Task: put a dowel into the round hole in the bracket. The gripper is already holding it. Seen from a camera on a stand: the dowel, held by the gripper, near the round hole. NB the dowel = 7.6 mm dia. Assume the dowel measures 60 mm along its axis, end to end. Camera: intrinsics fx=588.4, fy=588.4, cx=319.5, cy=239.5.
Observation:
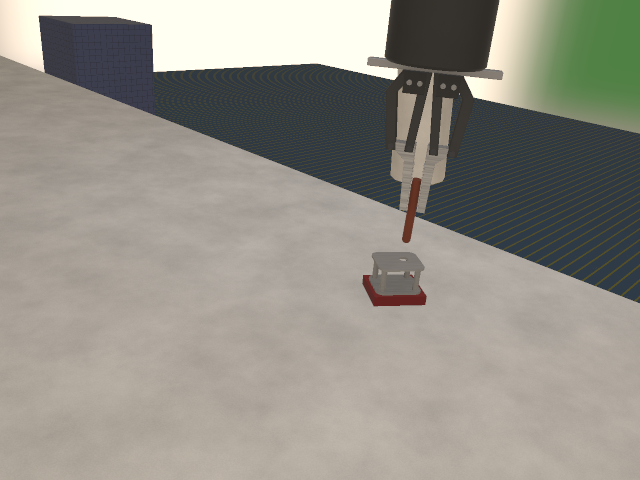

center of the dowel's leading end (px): (405, 242)
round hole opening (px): (403, 259)
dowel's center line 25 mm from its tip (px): (410, 216)
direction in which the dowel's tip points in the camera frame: [-0.09, 0.88, 0.46]
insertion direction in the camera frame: [-0.08, 0.91, 0.41]
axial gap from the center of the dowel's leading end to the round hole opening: 12 mm
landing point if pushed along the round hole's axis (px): (403, 254)
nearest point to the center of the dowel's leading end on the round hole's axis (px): (405, 246)
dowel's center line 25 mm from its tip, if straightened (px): (409, 216)

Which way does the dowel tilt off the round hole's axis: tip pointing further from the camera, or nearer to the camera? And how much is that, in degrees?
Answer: 3° further

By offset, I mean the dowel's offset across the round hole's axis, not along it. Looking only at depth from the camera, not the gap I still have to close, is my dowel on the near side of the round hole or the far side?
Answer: It's on the far side.

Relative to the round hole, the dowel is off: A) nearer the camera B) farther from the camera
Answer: B

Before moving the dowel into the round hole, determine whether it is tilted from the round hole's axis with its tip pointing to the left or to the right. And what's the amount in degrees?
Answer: 1° left
